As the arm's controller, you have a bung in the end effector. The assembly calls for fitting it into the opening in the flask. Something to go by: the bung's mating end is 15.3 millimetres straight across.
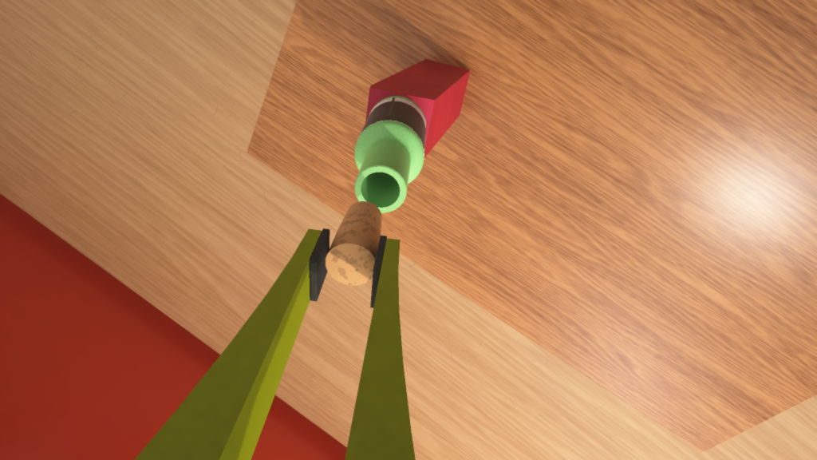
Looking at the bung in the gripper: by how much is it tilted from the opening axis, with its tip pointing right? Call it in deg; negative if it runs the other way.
-0.4
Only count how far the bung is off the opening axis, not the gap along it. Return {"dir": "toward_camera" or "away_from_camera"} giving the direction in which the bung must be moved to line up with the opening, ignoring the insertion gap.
{"dir": "toward_camera"}
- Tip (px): [364, 217]
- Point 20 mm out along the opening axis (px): [374, 214]
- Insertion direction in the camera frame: [0.06, -0.51, 0.86]
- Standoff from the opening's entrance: 0.016 m
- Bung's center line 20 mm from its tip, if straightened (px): [355, 246]
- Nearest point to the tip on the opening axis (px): [375, 208]
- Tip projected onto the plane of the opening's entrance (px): [370, 197]
